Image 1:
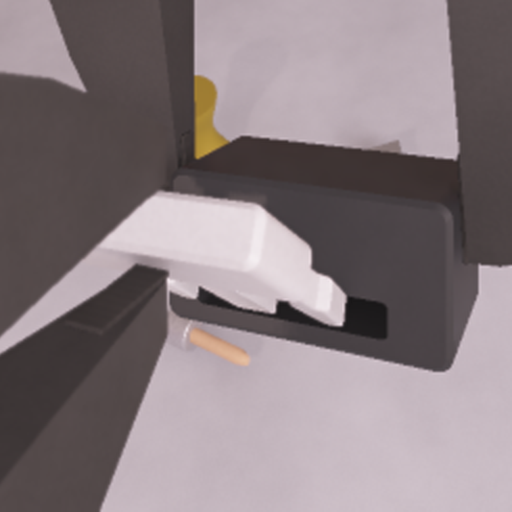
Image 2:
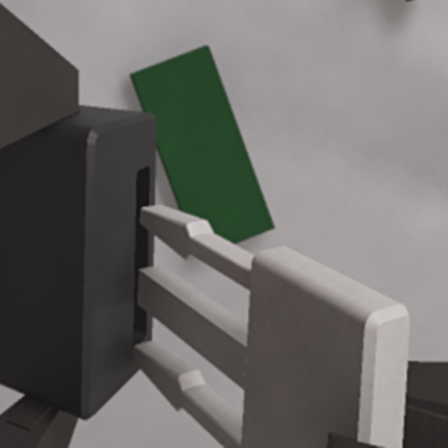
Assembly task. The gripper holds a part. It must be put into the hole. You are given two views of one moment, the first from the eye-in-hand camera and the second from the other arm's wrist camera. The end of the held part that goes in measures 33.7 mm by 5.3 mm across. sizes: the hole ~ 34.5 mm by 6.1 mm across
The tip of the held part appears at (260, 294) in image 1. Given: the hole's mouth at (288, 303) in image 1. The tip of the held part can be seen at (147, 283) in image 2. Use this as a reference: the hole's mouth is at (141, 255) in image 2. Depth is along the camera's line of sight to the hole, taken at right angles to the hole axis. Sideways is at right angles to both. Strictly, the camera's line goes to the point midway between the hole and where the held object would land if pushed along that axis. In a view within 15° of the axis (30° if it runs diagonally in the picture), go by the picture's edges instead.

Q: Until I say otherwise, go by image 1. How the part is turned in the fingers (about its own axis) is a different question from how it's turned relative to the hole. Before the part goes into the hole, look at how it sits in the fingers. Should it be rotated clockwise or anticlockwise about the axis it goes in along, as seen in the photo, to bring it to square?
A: It should be rotated clockwise.

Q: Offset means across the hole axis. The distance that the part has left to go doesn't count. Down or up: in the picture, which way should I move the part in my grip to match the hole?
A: down

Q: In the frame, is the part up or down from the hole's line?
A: It's up from the line in the frame.

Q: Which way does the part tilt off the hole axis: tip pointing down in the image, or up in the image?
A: Down

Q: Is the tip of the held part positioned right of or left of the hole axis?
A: Left

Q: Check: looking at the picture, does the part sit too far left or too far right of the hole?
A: Too far left

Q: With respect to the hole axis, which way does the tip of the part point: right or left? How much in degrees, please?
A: Right, 2.8°

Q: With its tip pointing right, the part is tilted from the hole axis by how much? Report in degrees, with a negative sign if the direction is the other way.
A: 2.8

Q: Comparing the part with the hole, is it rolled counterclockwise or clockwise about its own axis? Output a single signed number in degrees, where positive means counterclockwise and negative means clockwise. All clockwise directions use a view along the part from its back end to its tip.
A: 1.0
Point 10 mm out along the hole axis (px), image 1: (269, 324)
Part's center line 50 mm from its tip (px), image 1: (132, 219)
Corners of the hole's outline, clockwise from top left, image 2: (136, 170), (150, 165), (146, 337), (132, 350)
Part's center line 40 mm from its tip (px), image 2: (315, 407)
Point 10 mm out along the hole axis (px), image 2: (189, 267)
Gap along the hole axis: 2.1 mm
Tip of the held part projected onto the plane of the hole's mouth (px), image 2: (138, 280)
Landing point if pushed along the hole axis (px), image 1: (264, 290)

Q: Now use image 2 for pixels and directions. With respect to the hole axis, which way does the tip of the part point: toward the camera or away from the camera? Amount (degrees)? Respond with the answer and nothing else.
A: Away, 25.7°

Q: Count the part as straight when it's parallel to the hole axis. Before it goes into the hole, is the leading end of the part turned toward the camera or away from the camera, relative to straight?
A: away
